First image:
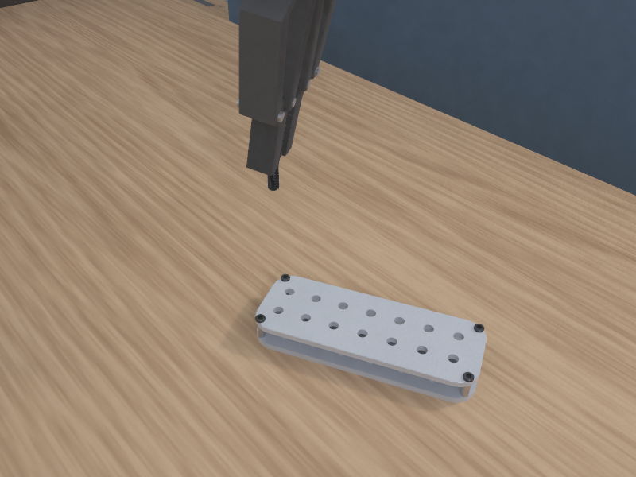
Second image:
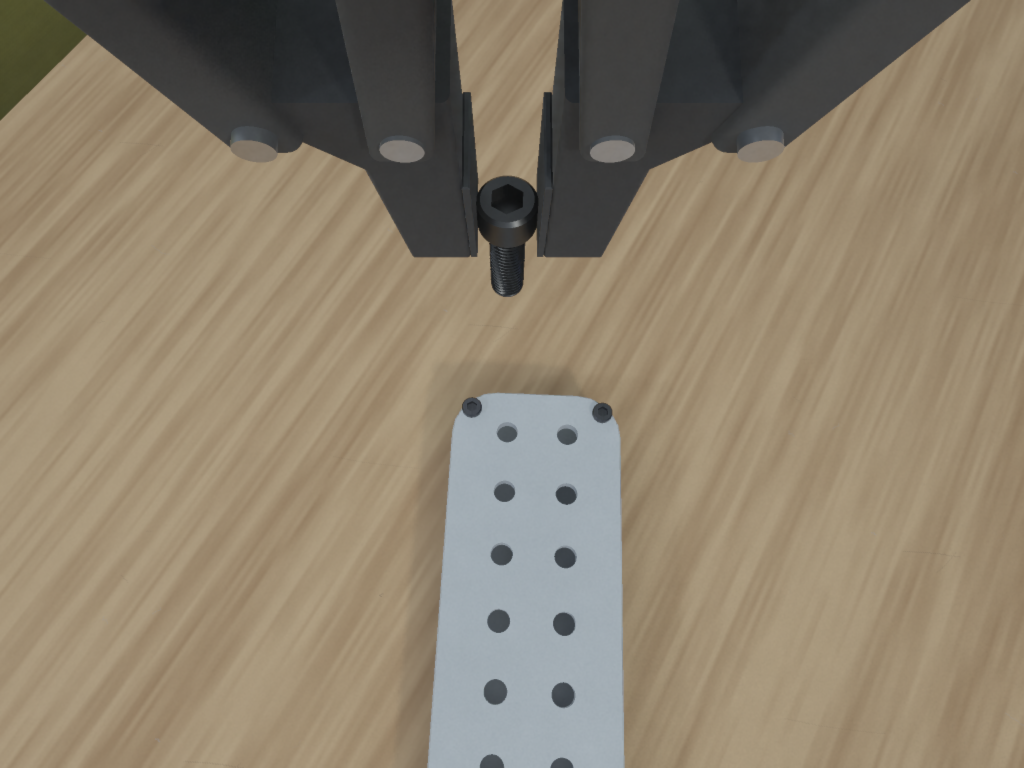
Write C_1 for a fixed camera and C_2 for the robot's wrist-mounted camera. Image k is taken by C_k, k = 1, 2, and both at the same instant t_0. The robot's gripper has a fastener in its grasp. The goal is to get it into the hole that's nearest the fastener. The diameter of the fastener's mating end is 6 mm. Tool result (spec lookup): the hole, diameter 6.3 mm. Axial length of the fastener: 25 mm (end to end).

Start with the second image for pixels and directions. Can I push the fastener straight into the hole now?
Yes. It's lined up and straight, so guide it straight in.
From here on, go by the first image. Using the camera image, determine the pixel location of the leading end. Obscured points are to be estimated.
(273, 187)
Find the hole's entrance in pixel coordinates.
(278, 310)
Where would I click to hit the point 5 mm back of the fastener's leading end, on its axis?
(273, 179)
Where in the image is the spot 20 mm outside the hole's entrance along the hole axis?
(277, 286)
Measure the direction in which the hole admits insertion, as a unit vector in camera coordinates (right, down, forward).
[-0.01, 0.79, 0.62]
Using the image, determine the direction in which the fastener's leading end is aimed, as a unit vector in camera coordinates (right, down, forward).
[-0.02, 0.79, 0.62]
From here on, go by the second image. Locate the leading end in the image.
(507, 283)
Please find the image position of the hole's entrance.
(507, 432)
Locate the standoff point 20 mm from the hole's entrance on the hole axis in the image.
(507, 410)
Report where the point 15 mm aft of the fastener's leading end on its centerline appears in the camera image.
(507, 237)
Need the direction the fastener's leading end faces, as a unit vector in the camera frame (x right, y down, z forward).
[0.00, 0.35, 0.94]
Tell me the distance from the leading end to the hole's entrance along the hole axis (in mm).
89.1
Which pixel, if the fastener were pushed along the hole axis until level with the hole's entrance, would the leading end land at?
(507, 431)
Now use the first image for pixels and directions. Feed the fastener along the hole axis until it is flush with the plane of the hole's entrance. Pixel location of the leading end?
(278, 310)
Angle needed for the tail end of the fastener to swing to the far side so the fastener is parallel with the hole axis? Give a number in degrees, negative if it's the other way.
0
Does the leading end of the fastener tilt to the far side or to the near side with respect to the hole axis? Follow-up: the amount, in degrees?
0°
